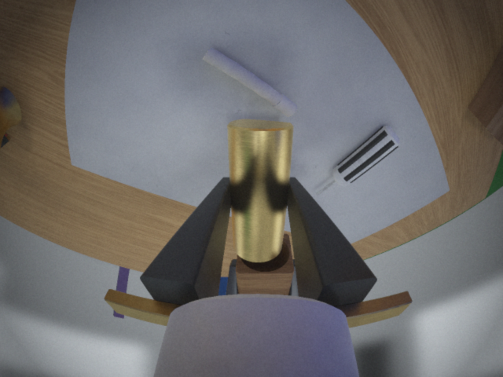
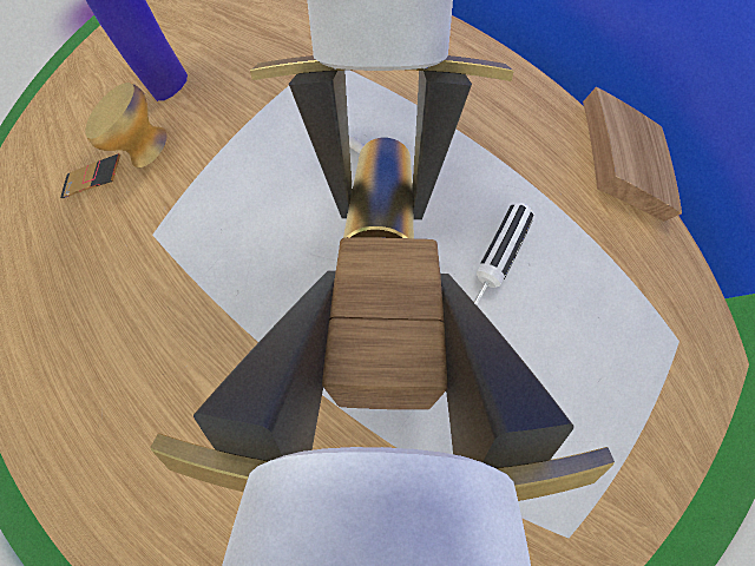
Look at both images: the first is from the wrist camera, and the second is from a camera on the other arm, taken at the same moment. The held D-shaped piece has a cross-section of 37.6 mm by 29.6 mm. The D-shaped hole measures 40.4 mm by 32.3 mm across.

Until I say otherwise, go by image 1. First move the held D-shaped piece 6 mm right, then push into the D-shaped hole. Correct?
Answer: Not yet. Swing the held D-shaped piece's back end 3° towards the camera, pivoting on its leading end. Turn it 22° counterclockwise, as seen from its back end. Then make that move, and push it straight in.
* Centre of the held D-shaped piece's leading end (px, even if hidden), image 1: [257, 245]
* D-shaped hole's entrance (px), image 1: [264, 251]
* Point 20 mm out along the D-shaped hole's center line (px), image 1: [265, 234]
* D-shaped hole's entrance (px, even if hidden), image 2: [388, 266]
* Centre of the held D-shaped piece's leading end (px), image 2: [377, 254]
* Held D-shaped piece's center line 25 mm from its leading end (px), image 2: [380, 221]
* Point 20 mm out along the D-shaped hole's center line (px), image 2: [388, 236]
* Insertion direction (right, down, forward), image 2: [-0.04, 0.84, -0.54]
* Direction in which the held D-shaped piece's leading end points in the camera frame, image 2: [-0.06, 0.81, -0.58]
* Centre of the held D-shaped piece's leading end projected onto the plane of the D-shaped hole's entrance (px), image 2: [376, 266]
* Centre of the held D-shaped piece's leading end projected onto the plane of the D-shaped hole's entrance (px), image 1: [257, 251]
